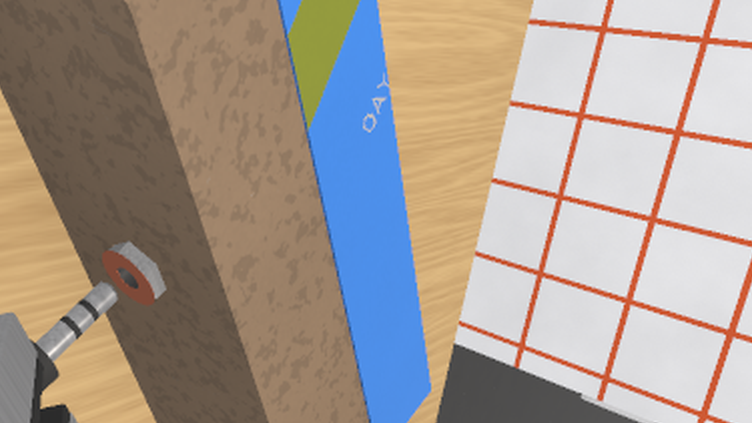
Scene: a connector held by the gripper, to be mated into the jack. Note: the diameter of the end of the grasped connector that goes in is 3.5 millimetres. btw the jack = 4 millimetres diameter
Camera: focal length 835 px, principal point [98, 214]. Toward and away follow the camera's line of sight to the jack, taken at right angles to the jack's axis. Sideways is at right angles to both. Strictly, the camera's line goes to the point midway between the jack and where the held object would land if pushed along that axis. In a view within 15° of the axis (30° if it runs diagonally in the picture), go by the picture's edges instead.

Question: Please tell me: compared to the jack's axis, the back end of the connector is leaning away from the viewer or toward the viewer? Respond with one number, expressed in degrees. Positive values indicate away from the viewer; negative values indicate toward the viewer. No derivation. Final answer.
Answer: 0.0
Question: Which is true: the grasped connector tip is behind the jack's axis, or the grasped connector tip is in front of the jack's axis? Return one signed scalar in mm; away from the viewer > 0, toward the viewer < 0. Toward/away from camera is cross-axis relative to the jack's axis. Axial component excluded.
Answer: 1.2
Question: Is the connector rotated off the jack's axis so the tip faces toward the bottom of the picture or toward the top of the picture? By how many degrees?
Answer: 0.0 degrees
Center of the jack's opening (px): [128, 278]
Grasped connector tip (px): [110, 289]
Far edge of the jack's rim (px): [124, 281]
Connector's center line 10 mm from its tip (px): [60, 336]
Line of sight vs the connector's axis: 69.2 degrees
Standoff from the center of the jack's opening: 2.6 mm
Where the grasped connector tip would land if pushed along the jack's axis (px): [123, 277]
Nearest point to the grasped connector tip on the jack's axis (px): [115, 290]
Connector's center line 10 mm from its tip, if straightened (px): [60, 336]
